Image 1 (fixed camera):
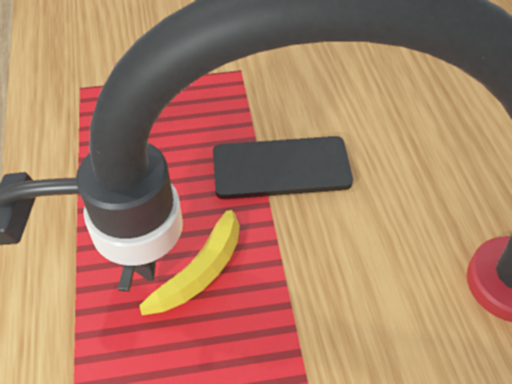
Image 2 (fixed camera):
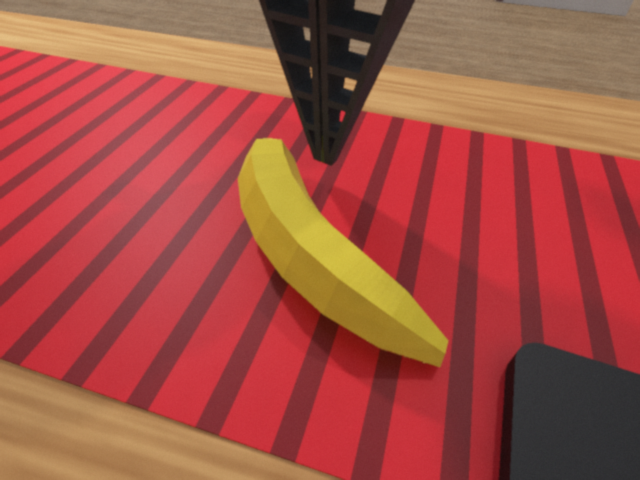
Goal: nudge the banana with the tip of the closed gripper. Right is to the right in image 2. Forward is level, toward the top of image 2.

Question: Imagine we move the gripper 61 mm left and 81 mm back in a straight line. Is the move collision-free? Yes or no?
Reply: No
